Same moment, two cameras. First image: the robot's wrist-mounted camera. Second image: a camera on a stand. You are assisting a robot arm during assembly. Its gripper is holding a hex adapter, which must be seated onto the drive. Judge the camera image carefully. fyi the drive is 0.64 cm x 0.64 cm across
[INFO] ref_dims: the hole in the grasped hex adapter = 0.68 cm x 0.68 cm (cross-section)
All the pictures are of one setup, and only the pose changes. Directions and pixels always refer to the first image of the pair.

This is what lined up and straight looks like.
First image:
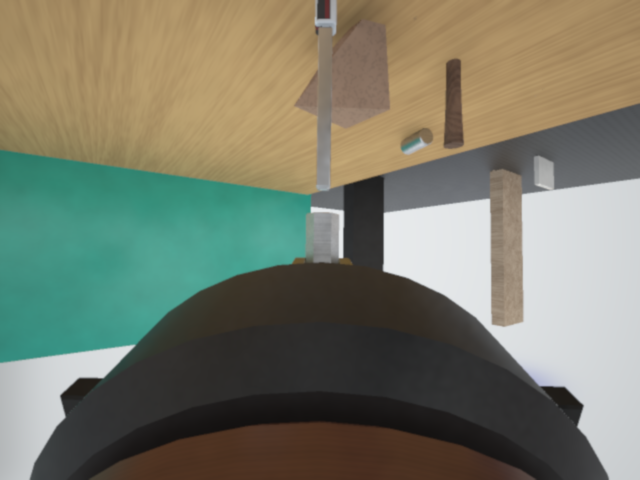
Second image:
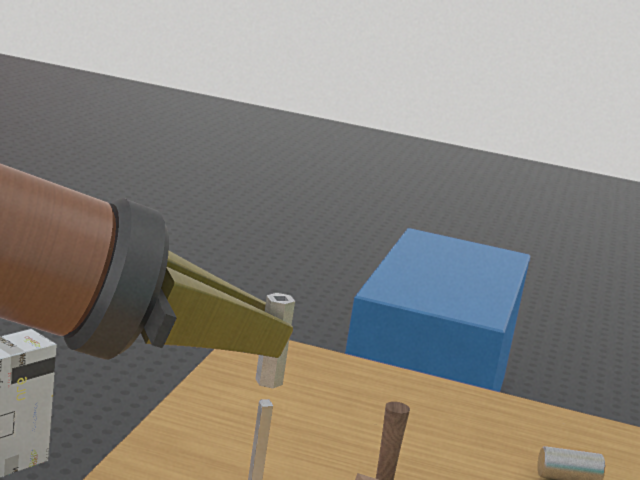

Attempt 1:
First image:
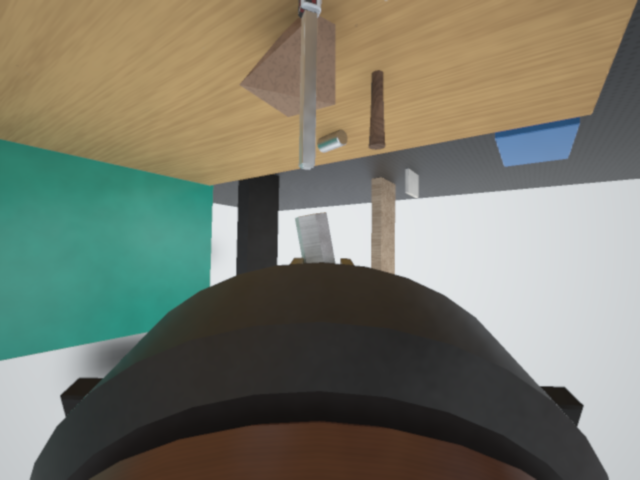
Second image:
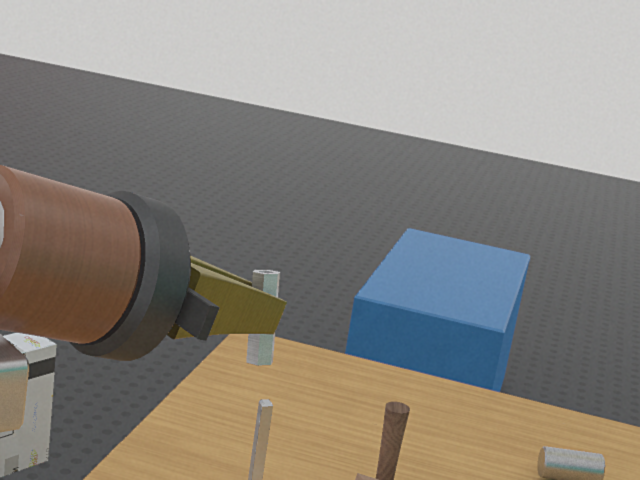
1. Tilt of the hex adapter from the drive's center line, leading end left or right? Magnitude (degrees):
11° left
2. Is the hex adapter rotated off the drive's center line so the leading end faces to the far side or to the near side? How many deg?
4° to the near side
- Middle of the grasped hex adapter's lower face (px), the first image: (310, 214)
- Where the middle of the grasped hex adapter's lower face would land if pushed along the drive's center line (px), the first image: (311, 164)

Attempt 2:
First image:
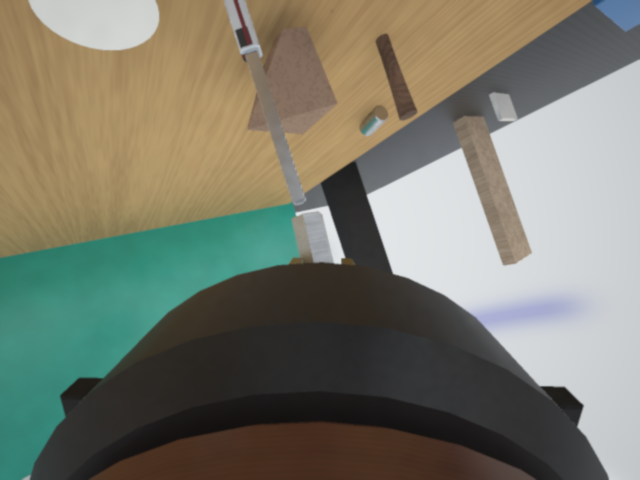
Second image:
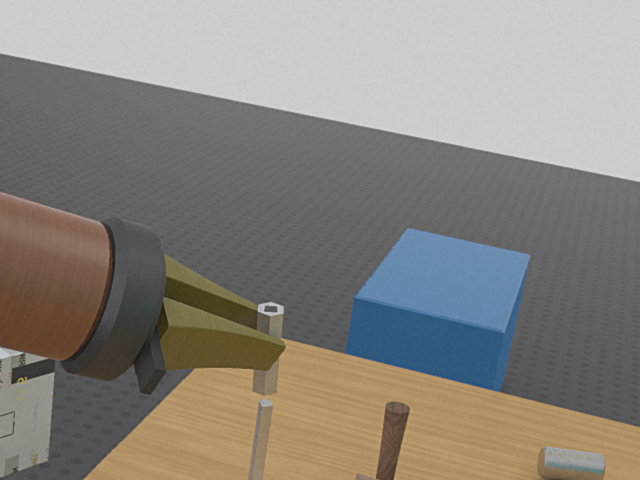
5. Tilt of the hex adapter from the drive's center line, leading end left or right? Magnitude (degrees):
5° right
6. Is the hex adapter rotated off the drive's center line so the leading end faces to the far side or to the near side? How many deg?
5° to the far side
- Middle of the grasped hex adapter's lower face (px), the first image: (307, 215)
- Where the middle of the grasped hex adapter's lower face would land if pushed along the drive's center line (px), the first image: (302, 202)

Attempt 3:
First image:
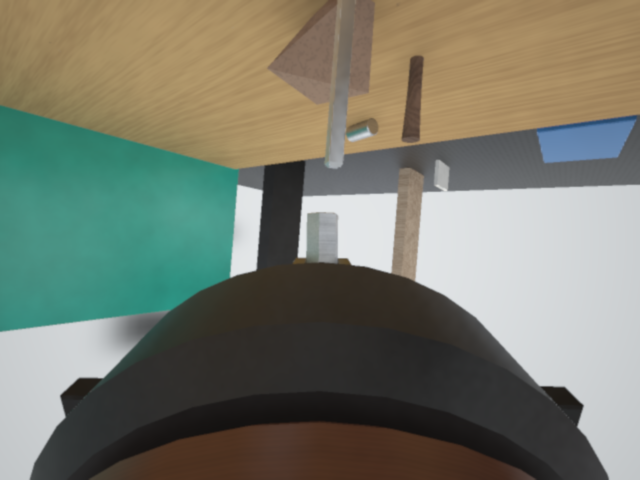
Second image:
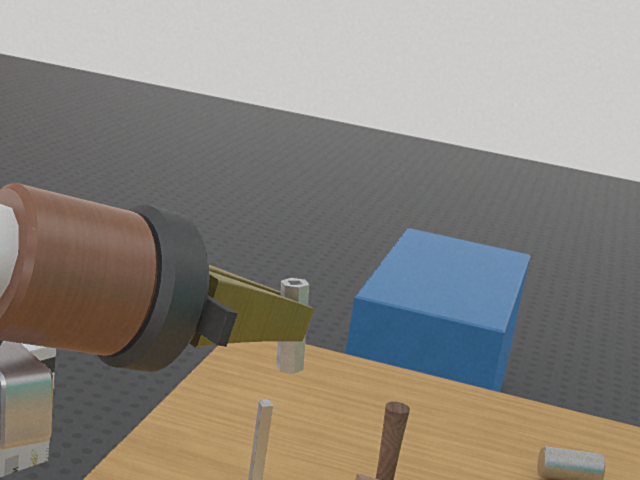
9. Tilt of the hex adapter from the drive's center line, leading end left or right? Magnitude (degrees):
4° left
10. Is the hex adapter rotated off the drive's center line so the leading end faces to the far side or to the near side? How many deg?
3° to the far side
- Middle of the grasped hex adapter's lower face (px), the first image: (322, 214)
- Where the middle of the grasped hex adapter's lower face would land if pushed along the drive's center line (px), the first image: (326, 172)

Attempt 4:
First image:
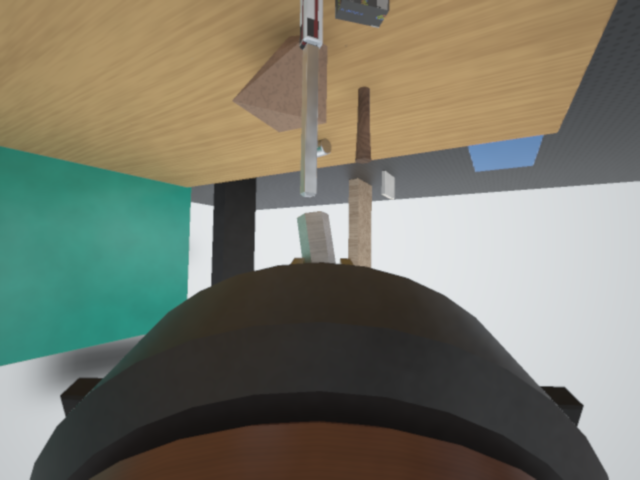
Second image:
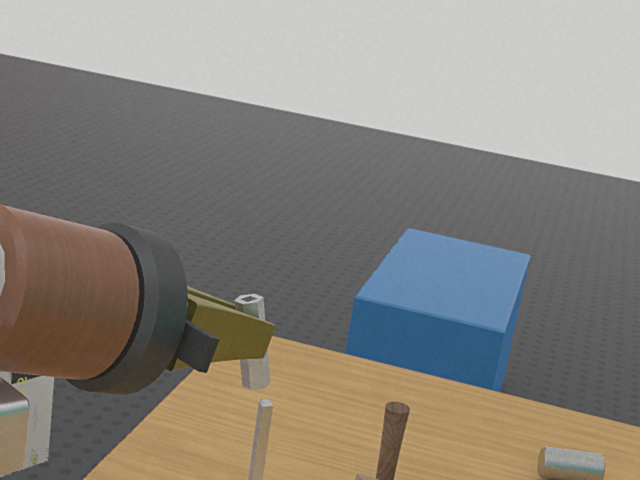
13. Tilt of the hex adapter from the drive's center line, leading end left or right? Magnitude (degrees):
9° left
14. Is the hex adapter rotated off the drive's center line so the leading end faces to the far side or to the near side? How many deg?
8° to the far side
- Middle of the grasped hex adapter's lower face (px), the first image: (312, 215)
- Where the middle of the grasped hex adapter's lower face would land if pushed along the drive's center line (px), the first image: (312, 193)
